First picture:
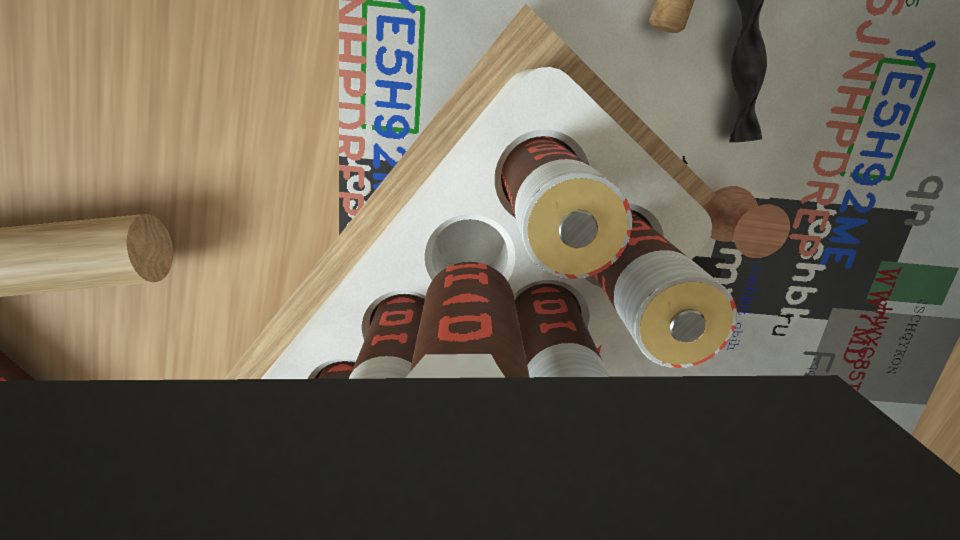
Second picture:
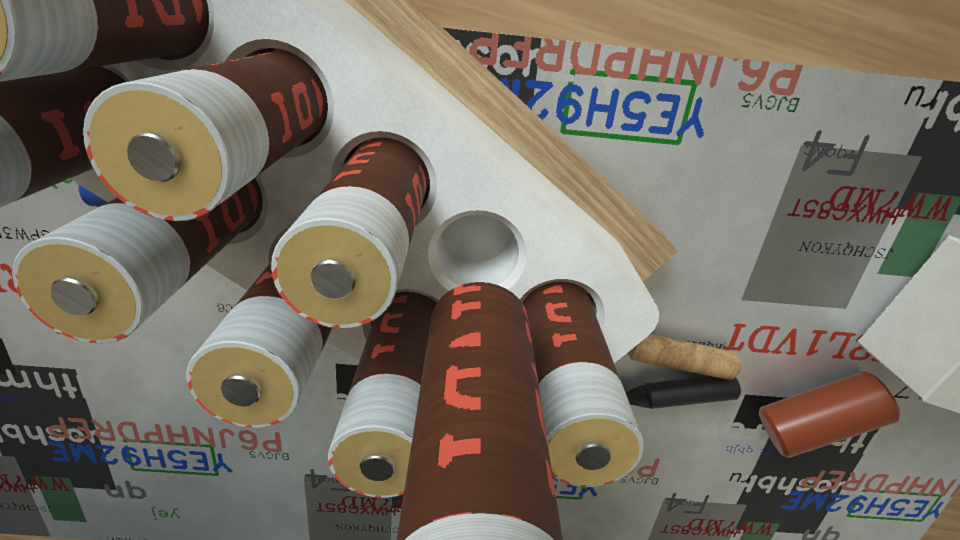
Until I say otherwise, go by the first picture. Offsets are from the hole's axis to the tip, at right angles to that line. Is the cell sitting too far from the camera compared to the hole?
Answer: No
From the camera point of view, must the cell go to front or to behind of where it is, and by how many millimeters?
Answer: To behind, 0.6 mm
